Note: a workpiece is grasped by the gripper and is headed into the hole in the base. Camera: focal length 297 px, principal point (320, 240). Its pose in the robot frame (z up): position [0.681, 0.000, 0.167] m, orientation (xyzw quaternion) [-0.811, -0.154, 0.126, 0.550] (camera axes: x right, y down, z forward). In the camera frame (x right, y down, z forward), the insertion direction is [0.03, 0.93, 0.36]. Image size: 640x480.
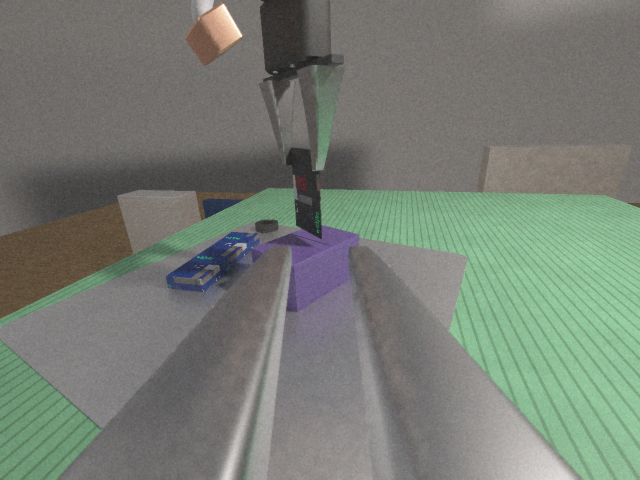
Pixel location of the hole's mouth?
(310, 239)
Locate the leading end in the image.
(308, 232)
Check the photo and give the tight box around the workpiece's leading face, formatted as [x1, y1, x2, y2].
[296, 226, 321, 239]
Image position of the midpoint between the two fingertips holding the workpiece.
(301, 167)
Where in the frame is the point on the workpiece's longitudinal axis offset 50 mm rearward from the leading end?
(305, 185)
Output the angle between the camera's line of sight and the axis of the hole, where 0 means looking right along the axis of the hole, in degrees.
69 degrees
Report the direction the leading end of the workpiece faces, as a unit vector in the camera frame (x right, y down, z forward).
[0.03, 0.93, 0.36]
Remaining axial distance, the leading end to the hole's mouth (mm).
9 mm
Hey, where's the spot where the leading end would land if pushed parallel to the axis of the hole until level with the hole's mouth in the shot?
(308, 240)
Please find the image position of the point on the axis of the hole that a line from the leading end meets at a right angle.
(309, 231)
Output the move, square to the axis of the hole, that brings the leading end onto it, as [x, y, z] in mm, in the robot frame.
[0.7, 2.1, 0.0]
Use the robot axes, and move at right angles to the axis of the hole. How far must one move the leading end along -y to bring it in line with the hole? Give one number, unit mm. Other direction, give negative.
-2
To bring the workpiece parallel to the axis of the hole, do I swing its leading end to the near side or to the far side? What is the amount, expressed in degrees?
0 degrees
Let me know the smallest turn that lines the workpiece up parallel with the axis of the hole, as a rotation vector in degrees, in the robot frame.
[0, 0, 0]
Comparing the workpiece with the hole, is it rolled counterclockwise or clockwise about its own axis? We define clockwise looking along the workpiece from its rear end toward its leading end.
Clockwise
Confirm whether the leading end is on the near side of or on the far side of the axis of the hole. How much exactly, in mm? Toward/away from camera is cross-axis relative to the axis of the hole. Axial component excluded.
Unclear from this view: probably between 5 mm to the near side and 8 mm to the far side. A closer look or another angle would help.
